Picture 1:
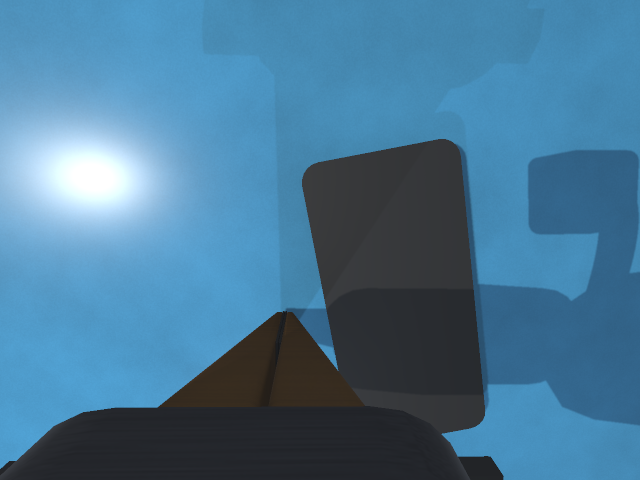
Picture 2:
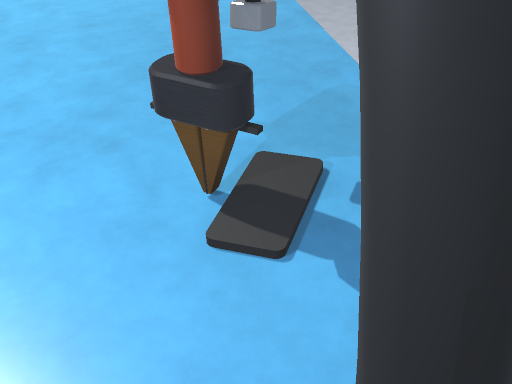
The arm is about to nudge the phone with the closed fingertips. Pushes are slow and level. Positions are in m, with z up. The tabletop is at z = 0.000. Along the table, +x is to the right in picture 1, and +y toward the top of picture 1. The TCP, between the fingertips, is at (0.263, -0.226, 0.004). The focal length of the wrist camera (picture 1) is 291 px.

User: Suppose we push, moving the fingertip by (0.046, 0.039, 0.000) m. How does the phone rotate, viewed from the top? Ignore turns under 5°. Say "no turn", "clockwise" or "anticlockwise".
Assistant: clockwise

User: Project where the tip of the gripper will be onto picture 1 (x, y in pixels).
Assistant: (379, 249)

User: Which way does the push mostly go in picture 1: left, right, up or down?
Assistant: right
